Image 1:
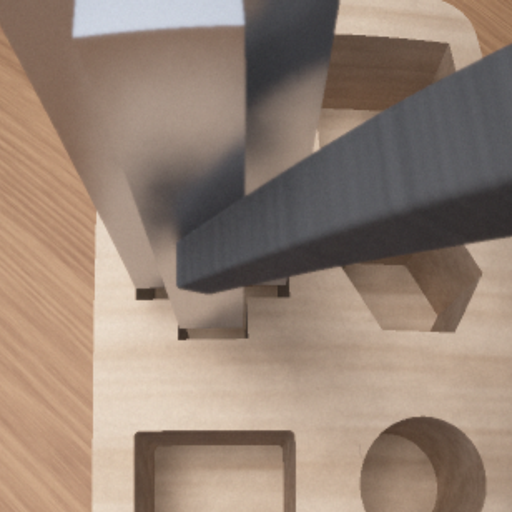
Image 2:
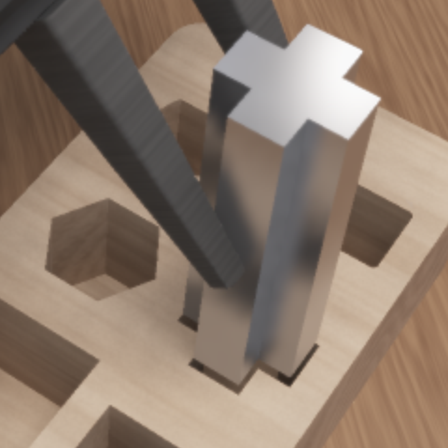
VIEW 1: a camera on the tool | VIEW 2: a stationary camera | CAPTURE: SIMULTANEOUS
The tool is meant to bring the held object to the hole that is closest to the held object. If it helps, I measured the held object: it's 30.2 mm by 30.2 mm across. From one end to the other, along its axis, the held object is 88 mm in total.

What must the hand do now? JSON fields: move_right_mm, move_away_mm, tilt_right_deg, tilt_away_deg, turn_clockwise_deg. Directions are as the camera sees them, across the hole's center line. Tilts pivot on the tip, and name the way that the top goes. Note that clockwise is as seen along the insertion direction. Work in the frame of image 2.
{"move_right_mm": 0.0, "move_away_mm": 0.6, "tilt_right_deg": 0, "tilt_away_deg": 0, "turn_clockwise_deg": 0}
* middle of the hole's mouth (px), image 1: (211, 265)
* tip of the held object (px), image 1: (209, 257)
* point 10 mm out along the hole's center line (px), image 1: (209, 248)
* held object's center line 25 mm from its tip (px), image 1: (202, 204)
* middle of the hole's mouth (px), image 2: (248, 333)
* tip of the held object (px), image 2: (249, 327)
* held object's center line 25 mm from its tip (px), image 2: (260, 268)
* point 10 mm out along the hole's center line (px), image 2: (252, 310)
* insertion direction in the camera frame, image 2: [-0.04, 0.62, 0.79]
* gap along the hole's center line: 0.36 cm
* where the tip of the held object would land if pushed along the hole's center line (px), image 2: (248, 335)
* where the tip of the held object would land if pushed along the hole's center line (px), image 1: (210, 263)

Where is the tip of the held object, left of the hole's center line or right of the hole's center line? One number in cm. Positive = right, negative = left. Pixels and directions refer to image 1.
-0.02

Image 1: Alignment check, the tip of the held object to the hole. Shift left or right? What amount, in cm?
0.02 cm right
